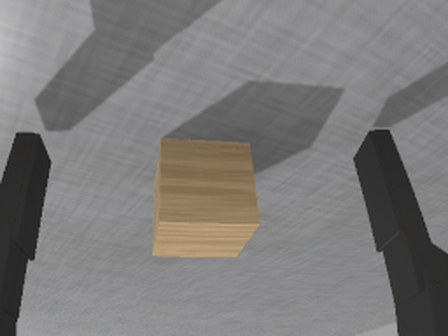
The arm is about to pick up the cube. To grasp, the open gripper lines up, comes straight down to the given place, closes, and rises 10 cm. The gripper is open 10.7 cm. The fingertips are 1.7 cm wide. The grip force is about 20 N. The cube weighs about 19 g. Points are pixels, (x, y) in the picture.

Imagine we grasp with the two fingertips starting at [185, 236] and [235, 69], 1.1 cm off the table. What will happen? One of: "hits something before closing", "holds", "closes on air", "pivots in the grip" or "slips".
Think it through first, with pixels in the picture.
Way in: clear.
The fingers overlap it by 2.1 cm from their tips.
Width at the pads: 3.1 cm
Once gripped, the pads press on it head-on.
Weight: about 19 g
Center of mass: [200, 201], 0.0 cm horizontally from the middle of where it's gripped
The pads can hold that.
Answer: holds
